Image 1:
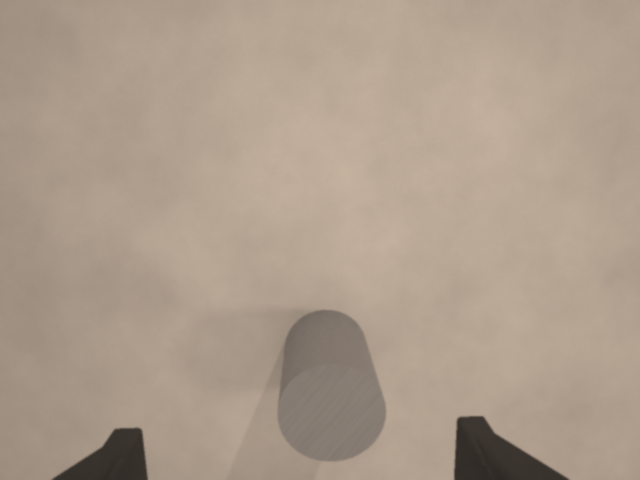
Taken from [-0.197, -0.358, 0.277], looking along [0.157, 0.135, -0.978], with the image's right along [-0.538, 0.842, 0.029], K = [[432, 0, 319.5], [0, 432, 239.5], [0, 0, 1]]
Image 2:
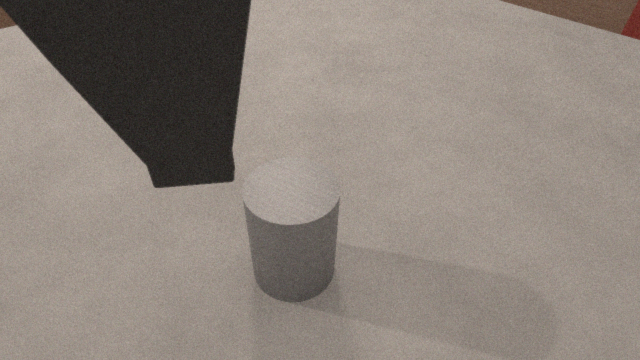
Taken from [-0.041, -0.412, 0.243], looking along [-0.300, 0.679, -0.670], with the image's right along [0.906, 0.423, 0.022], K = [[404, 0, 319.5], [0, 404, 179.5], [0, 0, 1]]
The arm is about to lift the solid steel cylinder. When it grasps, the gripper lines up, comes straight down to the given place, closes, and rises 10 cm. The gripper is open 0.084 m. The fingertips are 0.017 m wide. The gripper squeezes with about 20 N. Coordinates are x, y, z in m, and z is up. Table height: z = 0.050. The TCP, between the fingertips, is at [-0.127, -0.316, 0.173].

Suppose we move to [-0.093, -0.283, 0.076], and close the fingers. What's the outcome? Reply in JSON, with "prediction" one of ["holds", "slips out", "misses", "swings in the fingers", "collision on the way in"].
{"prediction": "holds"}

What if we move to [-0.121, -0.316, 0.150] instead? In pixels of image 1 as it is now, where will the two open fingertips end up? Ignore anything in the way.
[162, 424] and [420, 415]

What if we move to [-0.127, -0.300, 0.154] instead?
[212, 440] and [474, 431]
